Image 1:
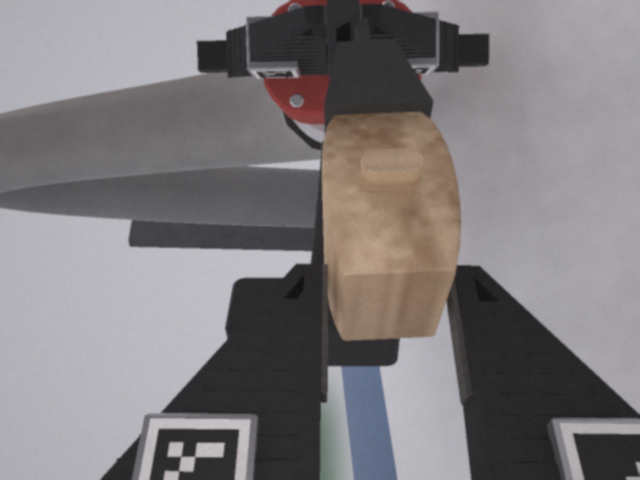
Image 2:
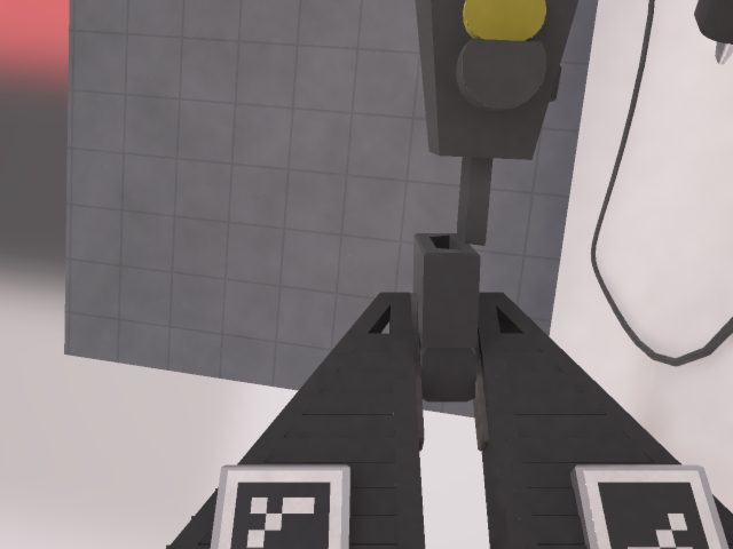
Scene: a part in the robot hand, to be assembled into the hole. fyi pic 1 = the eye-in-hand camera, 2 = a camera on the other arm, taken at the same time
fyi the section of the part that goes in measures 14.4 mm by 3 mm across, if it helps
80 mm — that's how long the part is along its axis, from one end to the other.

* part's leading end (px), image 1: (360, 40)
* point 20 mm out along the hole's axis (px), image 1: (344, 96)
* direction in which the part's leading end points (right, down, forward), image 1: [-0.03, -0.81, 0.58]
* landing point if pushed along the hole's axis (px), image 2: (469, 240)
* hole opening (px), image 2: (444, 242)
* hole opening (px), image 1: (343, 47)
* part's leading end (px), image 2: (469, 238)
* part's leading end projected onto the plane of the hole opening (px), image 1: (360, 39)
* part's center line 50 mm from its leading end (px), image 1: (377, 183)

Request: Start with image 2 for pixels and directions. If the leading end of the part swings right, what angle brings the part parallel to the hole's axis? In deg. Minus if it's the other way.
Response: 3

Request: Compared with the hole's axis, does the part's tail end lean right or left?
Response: right
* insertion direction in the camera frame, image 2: [0.00, 0.98, 0.21]
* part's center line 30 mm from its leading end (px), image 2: (484, 48)
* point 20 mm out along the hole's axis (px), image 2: (447, 116)

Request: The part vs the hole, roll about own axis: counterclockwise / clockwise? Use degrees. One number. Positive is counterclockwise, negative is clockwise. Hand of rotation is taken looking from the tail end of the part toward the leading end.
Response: -1

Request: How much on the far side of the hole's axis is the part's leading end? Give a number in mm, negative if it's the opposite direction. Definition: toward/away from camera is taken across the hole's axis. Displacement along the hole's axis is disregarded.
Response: 2.8

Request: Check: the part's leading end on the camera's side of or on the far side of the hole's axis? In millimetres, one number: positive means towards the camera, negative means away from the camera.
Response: -2.8

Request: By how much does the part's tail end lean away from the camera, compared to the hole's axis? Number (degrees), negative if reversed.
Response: 0
